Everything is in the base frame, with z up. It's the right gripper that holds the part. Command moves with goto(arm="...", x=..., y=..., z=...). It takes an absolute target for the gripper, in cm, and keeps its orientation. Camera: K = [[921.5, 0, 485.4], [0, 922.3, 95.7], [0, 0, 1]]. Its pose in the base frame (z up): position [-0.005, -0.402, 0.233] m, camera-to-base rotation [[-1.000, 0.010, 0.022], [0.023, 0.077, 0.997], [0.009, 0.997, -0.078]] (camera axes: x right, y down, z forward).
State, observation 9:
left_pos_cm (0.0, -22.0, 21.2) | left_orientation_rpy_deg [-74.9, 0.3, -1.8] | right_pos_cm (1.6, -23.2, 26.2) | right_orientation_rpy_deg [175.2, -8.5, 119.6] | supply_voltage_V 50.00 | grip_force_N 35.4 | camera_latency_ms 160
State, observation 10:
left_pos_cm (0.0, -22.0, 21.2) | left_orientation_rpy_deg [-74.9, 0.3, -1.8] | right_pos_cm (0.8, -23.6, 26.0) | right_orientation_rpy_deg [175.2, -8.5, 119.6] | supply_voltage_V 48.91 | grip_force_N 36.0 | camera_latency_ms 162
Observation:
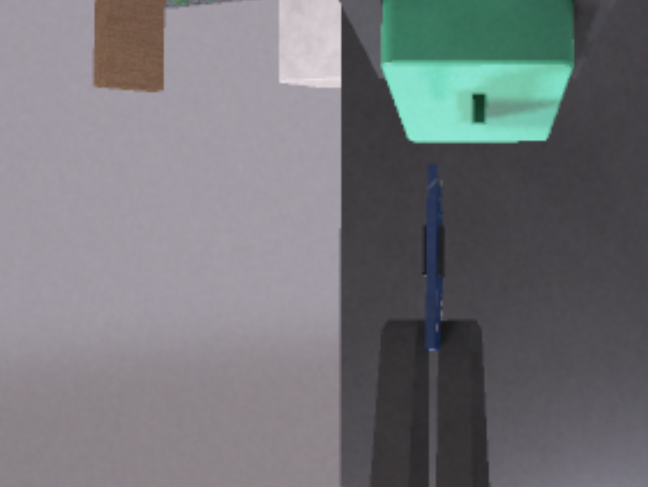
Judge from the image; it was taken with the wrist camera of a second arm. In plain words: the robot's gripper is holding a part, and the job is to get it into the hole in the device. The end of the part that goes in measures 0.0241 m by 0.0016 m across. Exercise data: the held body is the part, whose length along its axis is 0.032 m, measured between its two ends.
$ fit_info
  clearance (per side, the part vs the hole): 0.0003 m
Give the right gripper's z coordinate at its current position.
26.0
